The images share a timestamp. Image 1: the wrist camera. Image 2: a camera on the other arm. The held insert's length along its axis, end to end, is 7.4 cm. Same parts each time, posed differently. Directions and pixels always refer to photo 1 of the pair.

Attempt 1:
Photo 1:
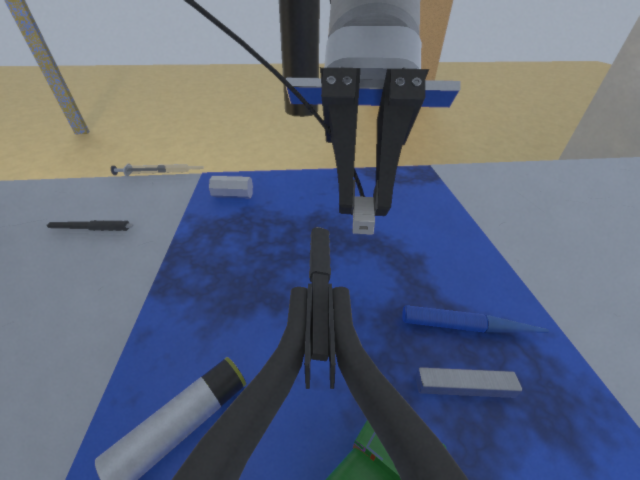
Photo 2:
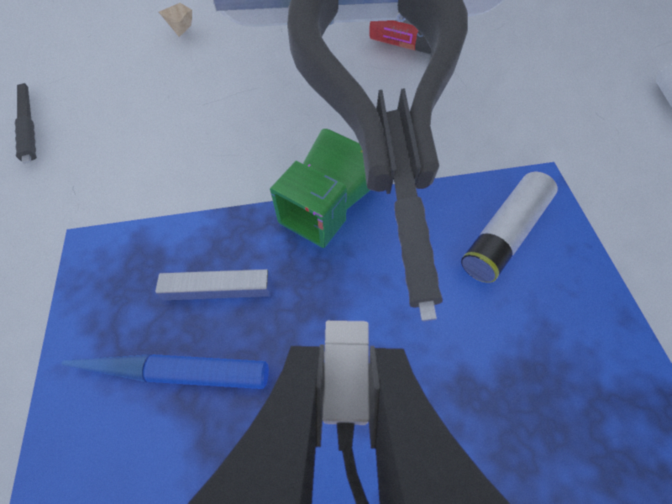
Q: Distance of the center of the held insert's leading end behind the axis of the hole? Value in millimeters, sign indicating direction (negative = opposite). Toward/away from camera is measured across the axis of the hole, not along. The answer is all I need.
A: 1
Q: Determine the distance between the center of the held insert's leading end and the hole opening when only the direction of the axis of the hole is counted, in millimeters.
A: 2

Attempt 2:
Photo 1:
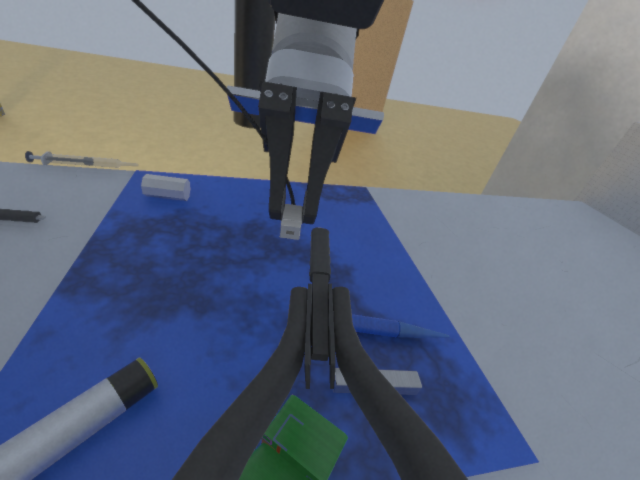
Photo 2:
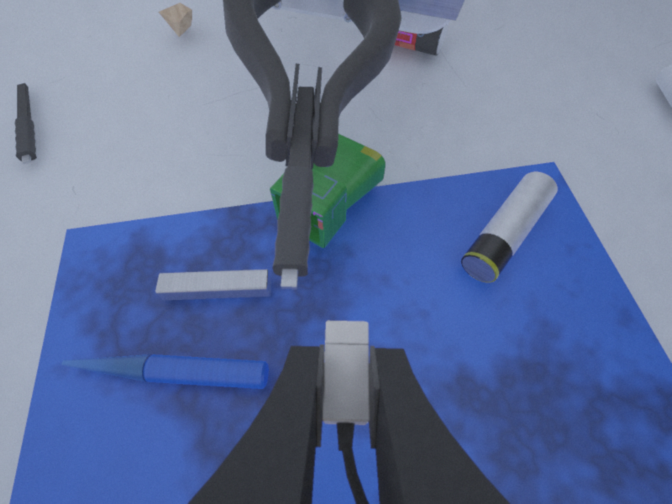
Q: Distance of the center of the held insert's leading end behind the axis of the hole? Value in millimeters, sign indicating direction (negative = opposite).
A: -8
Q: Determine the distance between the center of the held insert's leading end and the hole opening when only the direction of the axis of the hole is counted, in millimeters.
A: 7
